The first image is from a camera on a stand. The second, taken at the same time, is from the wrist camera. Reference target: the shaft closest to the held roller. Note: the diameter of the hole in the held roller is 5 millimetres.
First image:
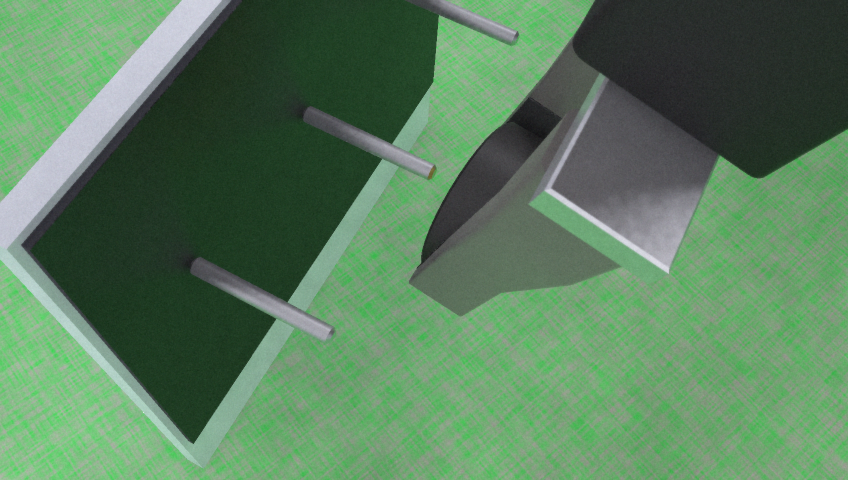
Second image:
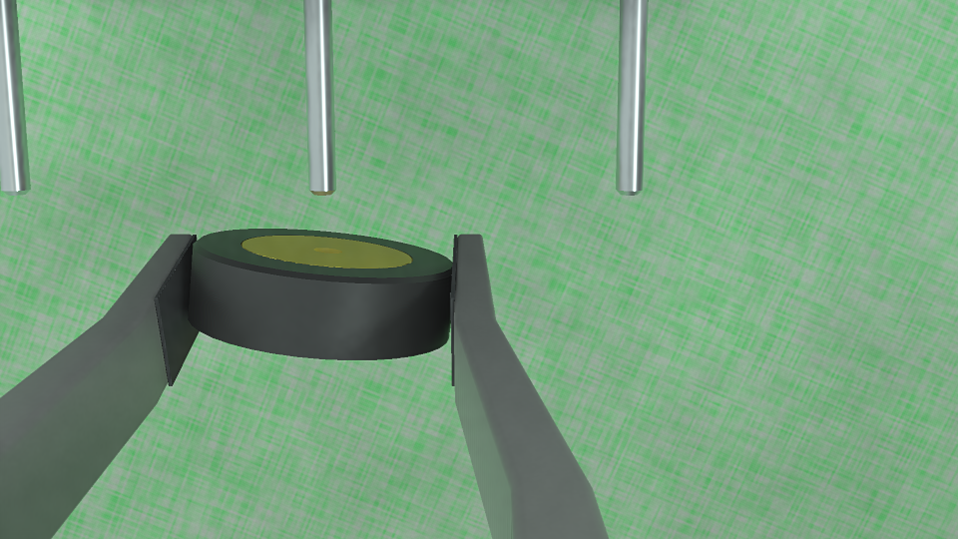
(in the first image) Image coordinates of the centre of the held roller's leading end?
(468, 196)
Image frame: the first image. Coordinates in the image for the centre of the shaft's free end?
(434, 173)
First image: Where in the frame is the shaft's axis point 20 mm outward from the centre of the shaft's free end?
(503, 206)
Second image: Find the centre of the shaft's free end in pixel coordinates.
(322, 194)
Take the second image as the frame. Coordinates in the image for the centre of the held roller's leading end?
(328, 250)
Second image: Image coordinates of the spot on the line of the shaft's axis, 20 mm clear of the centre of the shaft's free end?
(325, 310)
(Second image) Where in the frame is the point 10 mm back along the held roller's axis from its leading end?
(322, 306)
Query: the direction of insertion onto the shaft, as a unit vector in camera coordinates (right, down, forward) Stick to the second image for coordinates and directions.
[0.00, -0.99, -0.17]
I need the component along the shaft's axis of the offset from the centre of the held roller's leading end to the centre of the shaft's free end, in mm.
10.2 mm
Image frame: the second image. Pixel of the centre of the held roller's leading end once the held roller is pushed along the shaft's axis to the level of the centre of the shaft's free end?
(326, 192)
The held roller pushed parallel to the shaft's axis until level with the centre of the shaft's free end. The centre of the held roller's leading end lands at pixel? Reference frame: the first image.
(433, 180)
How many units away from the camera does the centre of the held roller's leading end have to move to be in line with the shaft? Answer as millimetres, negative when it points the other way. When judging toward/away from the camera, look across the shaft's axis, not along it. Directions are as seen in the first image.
-3.1
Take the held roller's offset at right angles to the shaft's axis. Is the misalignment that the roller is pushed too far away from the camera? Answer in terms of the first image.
Yes
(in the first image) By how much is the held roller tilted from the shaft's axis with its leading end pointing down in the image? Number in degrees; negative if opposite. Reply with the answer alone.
-6
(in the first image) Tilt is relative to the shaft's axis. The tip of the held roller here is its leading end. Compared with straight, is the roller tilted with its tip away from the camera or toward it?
It's tilted with its tip away from the camera.
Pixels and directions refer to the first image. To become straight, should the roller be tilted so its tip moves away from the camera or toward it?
It should be tilted so its tip moves toward the camera.
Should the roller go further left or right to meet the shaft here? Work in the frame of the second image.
left
